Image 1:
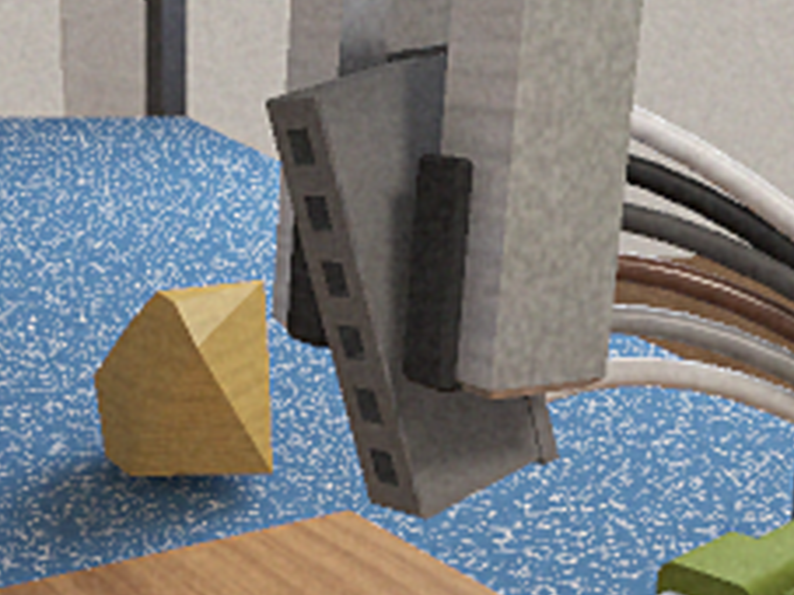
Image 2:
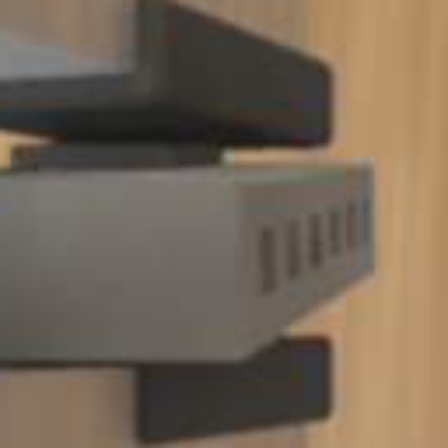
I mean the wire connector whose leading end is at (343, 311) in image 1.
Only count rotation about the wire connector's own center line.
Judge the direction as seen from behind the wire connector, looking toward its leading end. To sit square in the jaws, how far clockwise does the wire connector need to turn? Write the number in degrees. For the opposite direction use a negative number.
-8
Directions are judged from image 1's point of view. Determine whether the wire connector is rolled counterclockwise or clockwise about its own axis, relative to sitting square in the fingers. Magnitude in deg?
8° counterclockwise
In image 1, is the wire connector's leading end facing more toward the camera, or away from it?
Toward
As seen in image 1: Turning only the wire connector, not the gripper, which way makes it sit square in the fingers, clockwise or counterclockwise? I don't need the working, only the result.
Clockwise
